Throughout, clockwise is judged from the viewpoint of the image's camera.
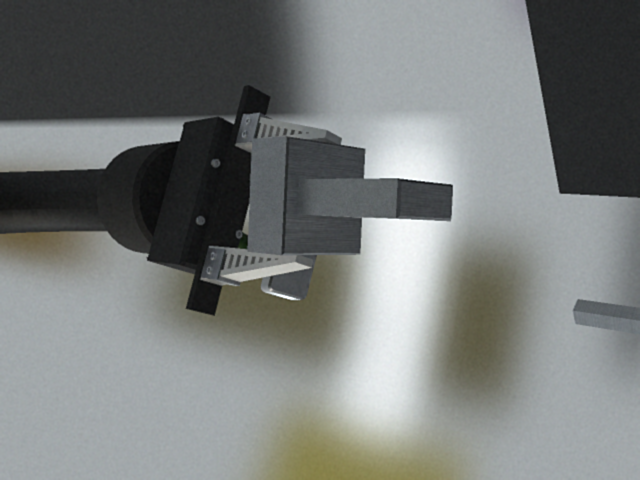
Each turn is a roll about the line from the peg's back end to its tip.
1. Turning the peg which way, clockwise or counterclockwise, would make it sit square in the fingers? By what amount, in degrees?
Clockwise, 15°
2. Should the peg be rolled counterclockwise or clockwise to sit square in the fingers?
Clockwise
